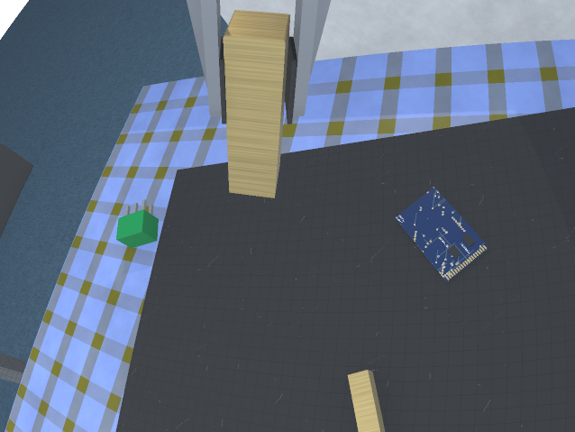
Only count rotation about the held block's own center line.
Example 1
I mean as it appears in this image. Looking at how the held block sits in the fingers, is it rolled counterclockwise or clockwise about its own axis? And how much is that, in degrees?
9 degrees clockwise

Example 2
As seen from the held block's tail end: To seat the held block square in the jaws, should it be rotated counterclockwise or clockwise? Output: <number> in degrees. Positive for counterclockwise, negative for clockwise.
+9

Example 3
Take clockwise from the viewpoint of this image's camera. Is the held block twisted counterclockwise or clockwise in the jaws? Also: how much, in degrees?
9 degrees clockwise
